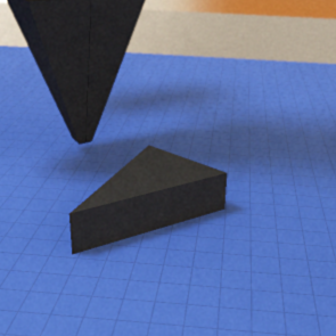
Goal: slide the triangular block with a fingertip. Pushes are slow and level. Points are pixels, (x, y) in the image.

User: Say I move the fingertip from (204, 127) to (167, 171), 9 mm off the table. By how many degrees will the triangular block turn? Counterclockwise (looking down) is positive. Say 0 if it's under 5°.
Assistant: 0
